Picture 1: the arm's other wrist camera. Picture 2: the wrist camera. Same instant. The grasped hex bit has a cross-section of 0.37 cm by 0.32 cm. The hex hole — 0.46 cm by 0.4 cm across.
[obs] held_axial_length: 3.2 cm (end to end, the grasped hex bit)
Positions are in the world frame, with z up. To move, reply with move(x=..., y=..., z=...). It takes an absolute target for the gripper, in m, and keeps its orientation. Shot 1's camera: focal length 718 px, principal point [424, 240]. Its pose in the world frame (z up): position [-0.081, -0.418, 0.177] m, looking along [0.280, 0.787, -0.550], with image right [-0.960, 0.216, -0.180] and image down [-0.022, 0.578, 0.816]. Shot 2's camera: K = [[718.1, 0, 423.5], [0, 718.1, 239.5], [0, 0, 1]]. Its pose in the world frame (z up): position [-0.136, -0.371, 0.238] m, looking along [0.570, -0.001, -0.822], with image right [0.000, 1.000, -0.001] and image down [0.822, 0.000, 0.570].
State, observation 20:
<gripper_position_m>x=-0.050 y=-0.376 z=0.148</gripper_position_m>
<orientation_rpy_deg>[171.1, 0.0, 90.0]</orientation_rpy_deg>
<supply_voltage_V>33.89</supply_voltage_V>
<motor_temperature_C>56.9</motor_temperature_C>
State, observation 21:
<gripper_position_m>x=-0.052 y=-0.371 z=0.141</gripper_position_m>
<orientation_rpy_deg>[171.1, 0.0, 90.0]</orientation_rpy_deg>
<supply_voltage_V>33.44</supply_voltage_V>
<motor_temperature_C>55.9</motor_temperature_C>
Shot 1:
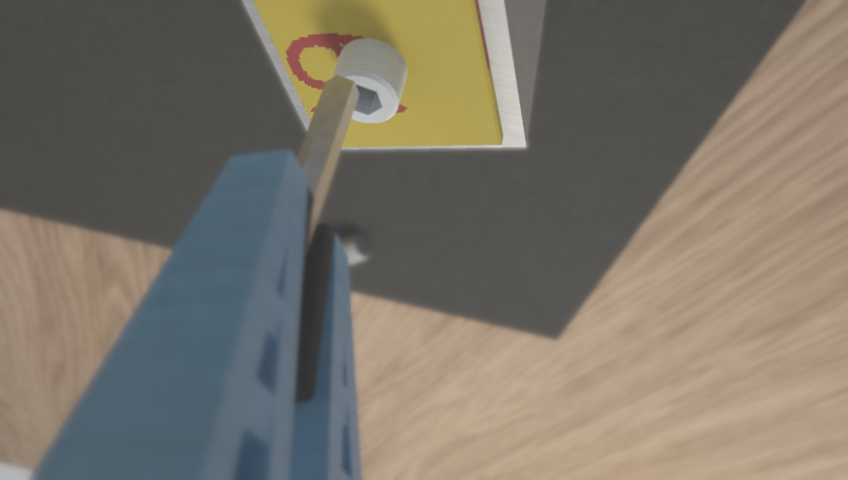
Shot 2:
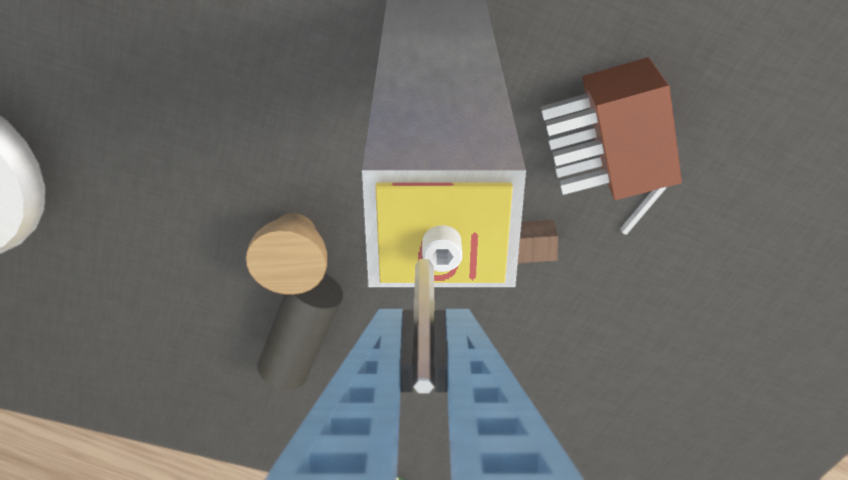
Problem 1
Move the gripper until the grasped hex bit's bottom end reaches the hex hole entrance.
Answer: move(x=-0.053, y=-0.367, z=0.139)
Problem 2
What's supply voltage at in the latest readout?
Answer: 33.44 V
